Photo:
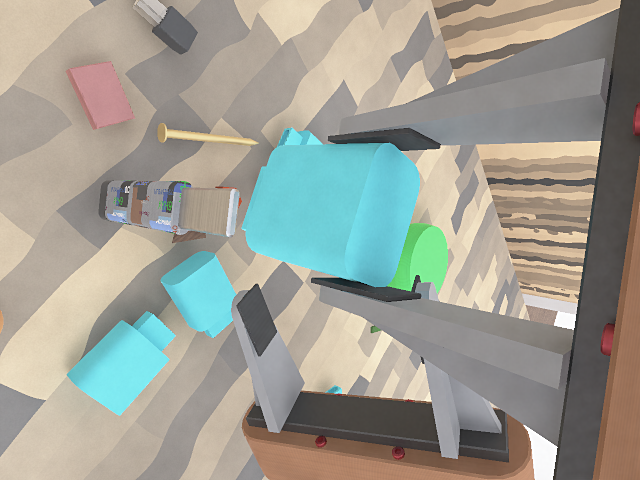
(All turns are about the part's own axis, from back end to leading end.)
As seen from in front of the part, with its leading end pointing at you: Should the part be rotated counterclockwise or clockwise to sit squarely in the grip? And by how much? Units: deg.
clockwise, 13°
